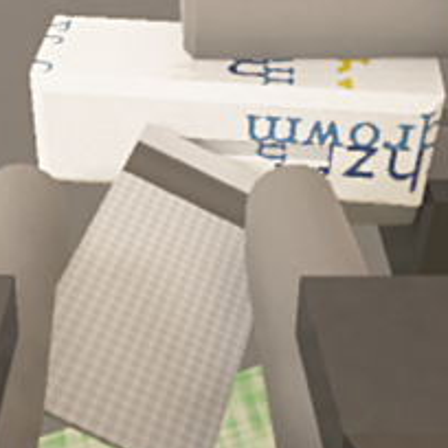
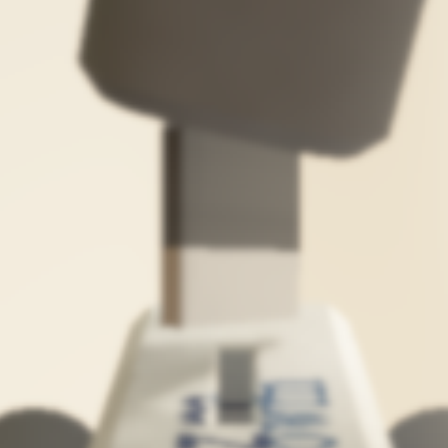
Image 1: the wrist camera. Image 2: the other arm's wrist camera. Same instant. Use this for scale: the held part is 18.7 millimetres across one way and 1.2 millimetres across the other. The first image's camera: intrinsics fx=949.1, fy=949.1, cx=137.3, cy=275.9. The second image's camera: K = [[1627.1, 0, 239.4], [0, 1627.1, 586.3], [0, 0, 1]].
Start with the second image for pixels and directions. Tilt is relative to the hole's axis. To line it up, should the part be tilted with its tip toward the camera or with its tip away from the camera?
Tilt it 9° with its tip away from the camera.
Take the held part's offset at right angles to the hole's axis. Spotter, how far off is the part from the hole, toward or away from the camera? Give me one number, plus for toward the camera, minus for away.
-3.0 mm
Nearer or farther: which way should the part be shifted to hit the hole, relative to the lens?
Nearer
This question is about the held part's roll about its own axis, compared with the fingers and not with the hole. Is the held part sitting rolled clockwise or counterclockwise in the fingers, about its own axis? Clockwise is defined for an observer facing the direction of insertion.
clockwise
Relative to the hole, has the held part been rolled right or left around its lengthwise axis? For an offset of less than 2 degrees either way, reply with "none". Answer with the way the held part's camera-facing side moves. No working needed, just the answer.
left
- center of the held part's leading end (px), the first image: (218, 160)
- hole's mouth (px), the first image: (245, 150)
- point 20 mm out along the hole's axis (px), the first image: (234, 257)
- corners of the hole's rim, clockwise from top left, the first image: (162, 137), (329, 148), (327, 163), (162, 152)
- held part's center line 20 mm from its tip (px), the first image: (173, 266)
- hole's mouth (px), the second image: (235, 380)
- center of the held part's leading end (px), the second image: (236, 322)
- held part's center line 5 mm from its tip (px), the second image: (237, 232)
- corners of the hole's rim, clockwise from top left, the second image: (218, 344), (252, 344), (255, 423), (213, 423)
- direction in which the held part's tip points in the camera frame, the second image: [-0.01, 0.98, 0.20]
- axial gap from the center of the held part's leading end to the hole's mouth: 0.0026 m
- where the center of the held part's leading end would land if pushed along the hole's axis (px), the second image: (236, 368)
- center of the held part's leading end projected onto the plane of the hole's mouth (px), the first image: (219, 148)
